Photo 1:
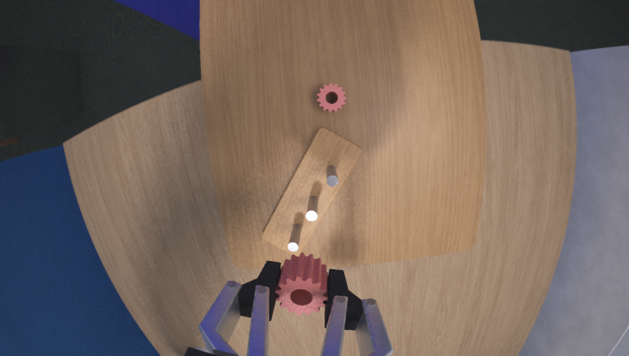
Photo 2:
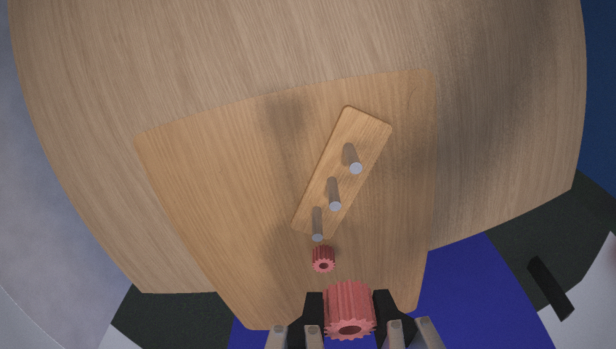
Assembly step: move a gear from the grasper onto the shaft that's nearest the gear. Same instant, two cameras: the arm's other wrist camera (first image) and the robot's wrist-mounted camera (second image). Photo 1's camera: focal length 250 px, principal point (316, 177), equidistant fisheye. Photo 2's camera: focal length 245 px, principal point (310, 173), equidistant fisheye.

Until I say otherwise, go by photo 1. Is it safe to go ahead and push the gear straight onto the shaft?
Yes. It's lined up and straight, so push it straight on.

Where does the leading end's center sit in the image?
(304, 272)

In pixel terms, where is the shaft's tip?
(311, 216)

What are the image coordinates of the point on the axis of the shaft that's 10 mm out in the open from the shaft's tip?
(311, 220)

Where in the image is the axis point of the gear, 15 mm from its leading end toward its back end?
(302, 287)

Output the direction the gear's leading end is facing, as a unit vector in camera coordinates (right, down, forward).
[0.03, -0.24, 0.97]

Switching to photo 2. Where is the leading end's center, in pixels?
(346, 293)

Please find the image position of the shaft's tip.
(335, 206)

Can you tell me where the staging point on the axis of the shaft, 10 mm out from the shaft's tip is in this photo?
(336, 213)

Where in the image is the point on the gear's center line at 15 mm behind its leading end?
(348, 316)

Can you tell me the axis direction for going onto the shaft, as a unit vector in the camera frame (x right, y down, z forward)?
[0.01, -0.47, 0.89]

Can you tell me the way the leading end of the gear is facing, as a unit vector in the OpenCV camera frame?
[0.01, -0.47, 0.88]

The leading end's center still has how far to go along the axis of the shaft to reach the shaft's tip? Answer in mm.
86 mm

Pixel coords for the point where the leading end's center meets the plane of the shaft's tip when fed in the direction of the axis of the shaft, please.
(335, 206)

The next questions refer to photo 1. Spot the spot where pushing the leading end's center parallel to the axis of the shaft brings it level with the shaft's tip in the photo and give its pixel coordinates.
(311, 215)

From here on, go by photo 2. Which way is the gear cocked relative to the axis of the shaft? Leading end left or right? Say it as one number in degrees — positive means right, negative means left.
0
